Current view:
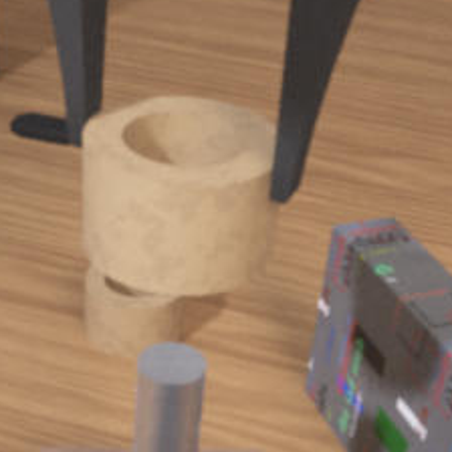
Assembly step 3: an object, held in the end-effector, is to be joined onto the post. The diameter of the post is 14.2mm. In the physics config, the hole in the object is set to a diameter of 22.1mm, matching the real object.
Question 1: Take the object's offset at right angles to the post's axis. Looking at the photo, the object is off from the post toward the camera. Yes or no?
Yes
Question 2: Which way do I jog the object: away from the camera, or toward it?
away
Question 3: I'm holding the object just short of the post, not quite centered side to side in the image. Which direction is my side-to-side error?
Leftward.
